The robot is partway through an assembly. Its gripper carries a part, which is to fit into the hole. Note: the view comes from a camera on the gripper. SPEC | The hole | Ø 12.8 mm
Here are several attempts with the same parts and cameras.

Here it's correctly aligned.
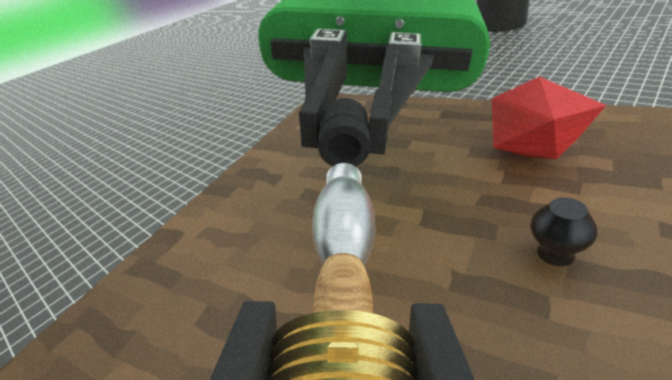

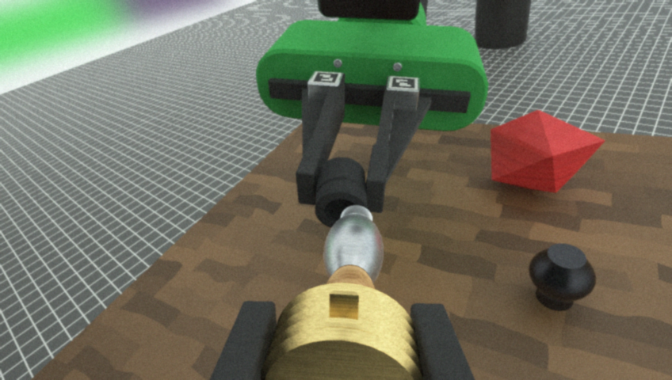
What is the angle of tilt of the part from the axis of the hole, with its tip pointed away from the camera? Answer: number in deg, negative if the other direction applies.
18.8
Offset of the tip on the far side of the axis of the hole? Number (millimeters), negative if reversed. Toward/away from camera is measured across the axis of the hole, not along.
0.4
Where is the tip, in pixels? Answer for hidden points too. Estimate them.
[356, 219]
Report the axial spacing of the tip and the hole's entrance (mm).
3.7

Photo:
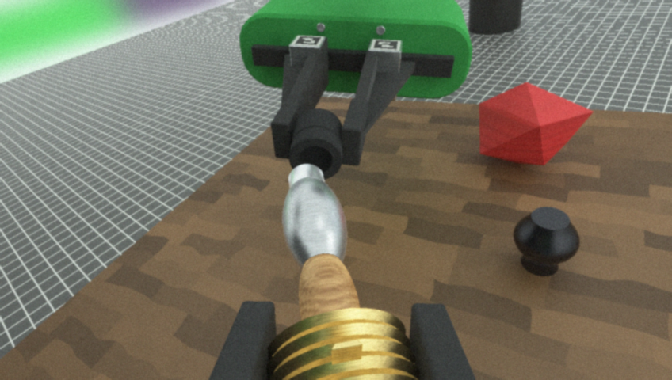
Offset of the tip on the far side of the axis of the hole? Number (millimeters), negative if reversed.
-1.8
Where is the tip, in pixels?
[305, 177]
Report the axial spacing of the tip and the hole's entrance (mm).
13.1

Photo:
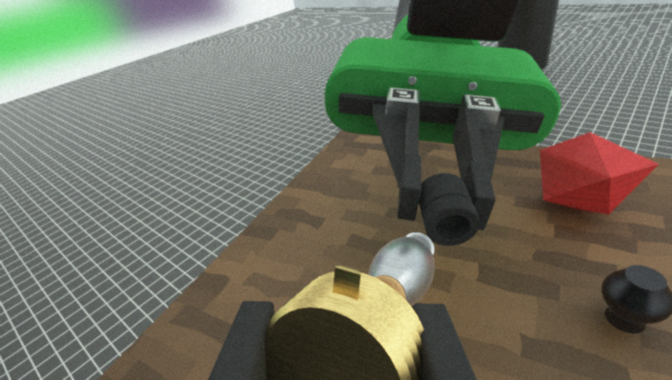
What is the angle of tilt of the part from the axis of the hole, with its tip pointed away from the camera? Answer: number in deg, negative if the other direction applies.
31.8
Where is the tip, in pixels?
[417, 247]
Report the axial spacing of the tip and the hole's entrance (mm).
7.2

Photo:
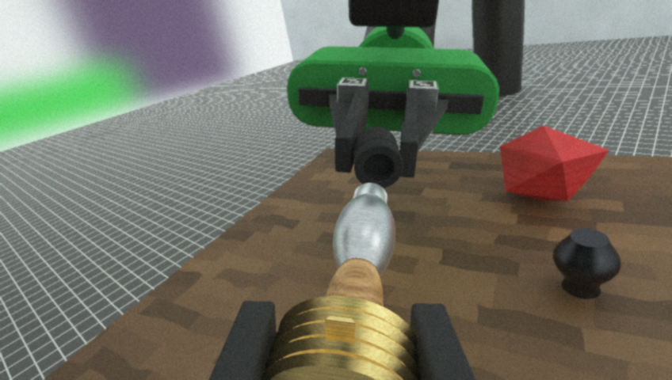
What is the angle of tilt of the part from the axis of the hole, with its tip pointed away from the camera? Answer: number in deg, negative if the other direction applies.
-0.6
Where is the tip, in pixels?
[370, 196]
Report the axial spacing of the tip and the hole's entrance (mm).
22.5

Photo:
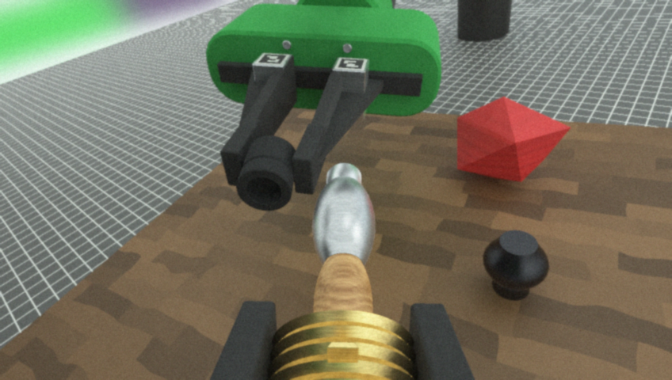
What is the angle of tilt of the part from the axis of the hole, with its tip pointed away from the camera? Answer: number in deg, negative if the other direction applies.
0.0
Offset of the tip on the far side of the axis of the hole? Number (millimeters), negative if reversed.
-12.4
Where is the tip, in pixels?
[343, 176]
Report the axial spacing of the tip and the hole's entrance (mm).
0.1

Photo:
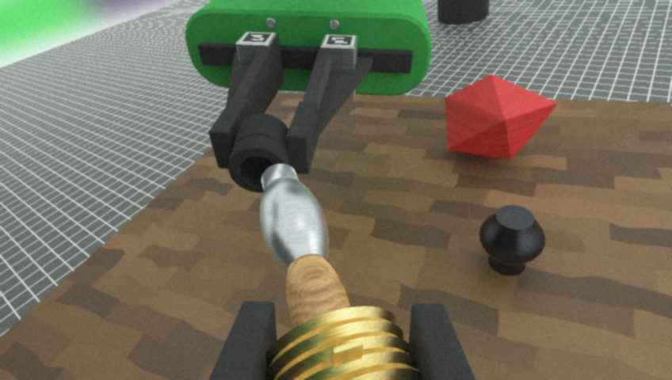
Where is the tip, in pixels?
[278, 177]
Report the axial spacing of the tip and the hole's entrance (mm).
3.0

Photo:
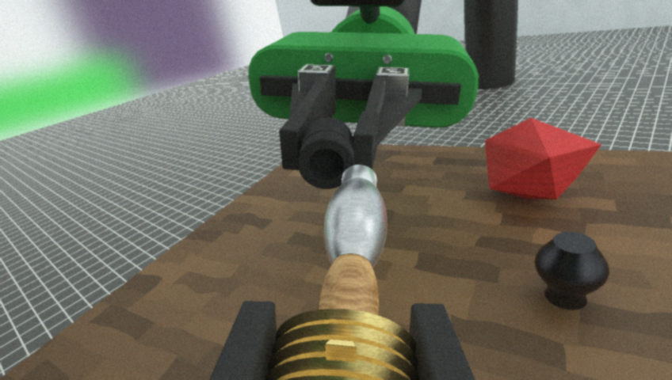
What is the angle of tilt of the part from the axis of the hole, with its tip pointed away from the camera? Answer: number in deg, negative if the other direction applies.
-9.2
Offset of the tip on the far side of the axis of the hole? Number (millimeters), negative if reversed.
2.6
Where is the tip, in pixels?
[359, 178]
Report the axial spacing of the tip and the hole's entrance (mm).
4.2
